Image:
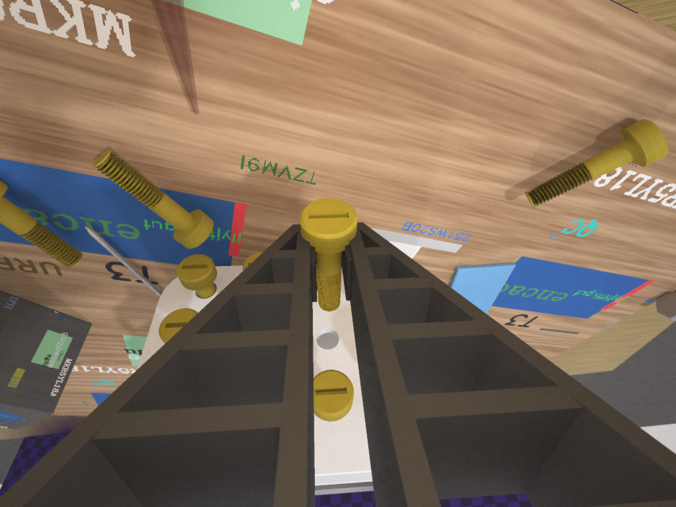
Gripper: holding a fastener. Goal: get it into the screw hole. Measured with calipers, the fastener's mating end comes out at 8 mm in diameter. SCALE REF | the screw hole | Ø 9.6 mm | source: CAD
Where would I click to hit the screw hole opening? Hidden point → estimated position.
[327, 338]

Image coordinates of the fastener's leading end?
[329, 302]

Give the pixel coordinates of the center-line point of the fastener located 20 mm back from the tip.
[329, 268]

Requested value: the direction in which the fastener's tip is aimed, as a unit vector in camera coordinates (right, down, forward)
[-0.02, 0.64, 0.77]

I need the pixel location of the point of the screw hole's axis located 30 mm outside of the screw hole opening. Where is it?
[327, 300]

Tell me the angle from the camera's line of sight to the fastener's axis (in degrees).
32.0

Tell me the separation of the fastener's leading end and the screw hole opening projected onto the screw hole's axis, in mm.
28.2

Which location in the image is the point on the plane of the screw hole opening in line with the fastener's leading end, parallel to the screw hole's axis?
[329, 338]
